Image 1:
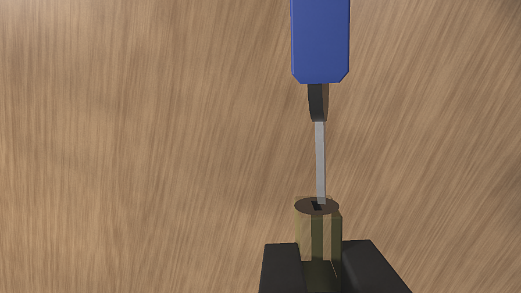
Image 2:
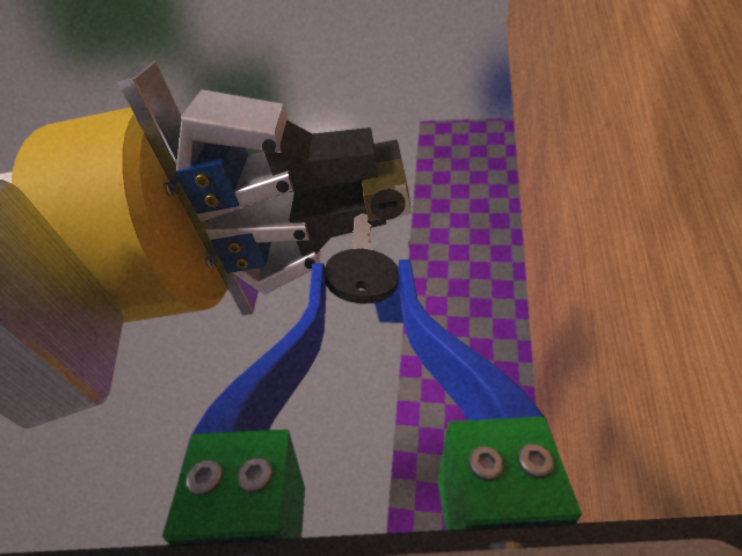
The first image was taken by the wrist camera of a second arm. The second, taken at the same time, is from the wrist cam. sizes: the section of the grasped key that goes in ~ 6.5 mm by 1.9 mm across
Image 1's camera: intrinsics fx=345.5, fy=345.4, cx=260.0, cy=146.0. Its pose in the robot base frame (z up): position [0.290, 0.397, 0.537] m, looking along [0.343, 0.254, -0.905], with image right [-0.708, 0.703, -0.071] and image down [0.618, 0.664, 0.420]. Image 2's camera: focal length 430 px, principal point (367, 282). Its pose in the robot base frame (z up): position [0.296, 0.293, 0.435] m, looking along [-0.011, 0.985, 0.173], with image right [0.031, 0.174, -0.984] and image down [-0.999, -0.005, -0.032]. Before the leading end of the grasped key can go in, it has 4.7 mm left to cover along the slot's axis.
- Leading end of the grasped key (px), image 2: (363, 216)
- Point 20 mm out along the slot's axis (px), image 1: (316, 135)
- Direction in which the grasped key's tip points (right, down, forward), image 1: [0.07, 0.96, 0.28]

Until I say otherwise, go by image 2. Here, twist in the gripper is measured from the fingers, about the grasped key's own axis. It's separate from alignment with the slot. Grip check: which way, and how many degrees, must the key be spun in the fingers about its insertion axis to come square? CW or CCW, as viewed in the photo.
CCW 6°

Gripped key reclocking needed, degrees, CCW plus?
+6°
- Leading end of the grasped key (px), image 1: (322, 202)
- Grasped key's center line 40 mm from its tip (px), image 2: (361, 293)
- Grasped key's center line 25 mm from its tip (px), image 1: (320, 104)
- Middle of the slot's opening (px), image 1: (316, 205)
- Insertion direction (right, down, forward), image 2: [-0.04, -0.66, 0.75]
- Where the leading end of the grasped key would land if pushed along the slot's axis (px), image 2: (363, 209)
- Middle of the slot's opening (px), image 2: (387, 204)

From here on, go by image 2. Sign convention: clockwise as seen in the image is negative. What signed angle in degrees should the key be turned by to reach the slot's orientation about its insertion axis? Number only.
15
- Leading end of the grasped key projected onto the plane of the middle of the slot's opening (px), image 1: (322, 219)
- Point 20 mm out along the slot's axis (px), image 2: (392, 237)
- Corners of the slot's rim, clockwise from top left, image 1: (310, 201), (318, 200), (322, 210), (314, 210)

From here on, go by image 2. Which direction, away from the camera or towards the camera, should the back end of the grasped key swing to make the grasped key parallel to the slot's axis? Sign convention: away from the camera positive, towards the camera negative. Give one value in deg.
1

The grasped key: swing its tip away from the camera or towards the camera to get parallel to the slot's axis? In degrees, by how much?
Towards, 1 deg

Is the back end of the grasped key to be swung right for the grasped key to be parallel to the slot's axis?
Yes

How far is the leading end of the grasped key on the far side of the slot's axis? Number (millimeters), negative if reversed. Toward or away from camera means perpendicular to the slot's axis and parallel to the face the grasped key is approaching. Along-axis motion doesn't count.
1

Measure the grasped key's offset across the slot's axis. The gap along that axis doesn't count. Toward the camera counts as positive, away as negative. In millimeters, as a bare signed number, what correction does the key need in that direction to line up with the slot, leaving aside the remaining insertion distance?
1

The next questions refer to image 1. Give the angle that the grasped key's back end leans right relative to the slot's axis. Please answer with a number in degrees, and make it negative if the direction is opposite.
-1

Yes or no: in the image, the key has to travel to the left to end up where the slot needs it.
Yes

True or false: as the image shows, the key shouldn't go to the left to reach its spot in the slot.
False
